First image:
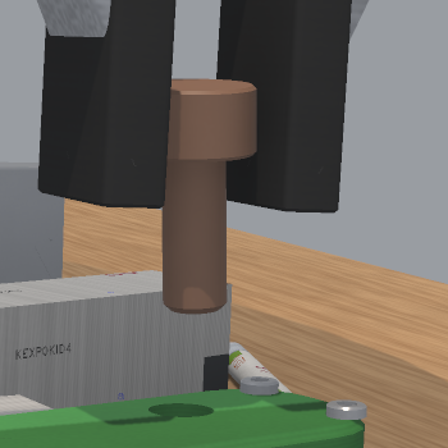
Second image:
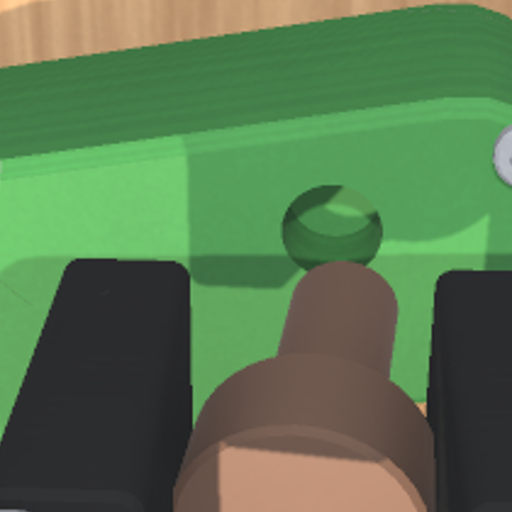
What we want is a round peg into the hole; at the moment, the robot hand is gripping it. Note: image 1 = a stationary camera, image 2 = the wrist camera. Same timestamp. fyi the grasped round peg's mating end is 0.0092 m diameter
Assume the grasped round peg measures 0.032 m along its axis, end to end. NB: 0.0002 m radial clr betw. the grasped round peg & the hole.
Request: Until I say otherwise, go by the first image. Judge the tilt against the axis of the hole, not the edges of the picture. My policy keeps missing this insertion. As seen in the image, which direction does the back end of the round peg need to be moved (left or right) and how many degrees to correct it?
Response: Right, 3 degrees
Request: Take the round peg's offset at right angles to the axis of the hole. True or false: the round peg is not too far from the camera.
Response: False
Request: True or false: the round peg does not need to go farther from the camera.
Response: True
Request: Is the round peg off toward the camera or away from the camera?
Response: away from the camera
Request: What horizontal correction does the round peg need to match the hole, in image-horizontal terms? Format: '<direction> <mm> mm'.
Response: left 1.4 mm
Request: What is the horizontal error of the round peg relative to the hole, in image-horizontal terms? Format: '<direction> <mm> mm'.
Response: right 1.4 mm
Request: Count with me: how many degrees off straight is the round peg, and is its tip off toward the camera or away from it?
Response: 4 degrees, away from the camera.
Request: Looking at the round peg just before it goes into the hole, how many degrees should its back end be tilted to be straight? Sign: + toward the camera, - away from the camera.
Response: -4°
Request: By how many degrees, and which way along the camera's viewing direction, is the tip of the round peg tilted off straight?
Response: 4° away from the camera
